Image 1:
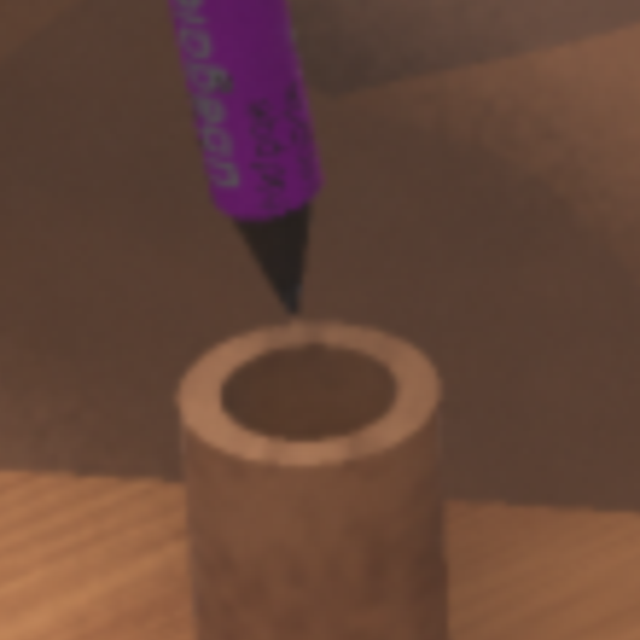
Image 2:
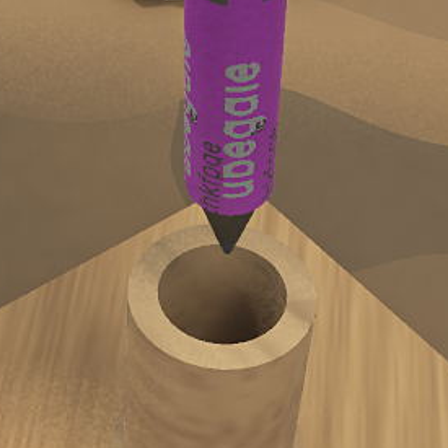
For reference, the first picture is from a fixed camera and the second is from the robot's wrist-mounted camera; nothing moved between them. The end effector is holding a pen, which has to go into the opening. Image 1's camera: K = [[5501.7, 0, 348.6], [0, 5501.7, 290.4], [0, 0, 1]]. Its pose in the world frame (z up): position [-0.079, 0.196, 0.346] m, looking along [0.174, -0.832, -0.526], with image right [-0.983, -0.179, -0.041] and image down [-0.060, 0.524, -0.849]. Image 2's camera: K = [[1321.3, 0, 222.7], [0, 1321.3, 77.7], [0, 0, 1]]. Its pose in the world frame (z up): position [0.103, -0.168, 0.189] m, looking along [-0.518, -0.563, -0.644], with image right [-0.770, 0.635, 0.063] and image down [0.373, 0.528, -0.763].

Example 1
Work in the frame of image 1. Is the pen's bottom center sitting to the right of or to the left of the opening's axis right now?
Left
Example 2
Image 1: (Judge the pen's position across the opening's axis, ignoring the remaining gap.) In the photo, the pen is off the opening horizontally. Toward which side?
The left side
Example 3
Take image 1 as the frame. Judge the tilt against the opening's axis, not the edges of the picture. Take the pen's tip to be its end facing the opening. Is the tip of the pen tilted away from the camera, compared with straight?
Yes
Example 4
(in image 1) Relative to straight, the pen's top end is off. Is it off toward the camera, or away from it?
toward
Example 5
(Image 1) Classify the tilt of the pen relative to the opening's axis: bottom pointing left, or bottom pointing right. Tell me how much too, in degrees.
7 degrees right
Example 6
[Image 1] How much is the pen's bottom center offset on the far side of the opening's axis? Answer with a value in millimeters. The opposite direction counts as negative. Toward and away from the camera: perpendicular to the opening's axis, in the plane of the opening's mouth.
-0.9
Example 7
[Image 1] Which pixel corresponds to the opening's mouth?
[308, 392]
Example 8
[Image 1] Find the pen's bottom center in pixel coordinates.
[293, 312]
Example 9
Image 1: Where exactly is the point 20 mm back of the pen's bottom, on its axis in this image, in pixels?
[258, 144]
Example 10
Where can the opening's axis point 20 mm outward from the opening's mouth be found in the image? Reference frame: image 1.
[299, 220]
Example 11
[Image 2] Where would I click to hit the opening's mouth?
[222, 292]
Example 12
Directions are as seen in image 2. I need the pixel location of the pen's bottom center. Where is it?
[227, 250]
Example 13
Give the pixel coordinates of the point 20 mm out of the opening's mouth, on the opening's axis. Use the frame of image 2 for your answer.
[232, 189]
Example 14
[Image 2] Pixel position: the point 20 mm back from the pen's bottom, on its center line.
[230, 154]
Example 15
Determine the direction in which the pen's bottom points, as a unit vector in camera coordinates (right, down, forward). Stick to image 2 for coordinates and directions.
[-0.02, 0.68, 0.73]
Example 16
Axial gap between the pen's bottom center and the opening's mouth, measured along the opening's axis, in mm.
10.1 mm
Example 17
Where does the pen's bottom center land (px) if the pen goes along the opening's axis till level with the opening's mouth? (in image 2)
[222, 300]
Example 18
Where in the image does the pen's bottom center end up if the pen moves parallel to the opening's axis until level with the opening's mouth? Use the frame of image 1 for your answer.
[297, 398]
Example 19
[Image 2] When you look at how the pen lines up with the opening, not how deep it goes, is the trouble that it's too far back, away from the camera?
No
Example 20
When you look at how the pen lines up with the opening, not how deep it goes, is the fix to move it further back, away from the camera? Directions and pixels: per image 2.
Yes
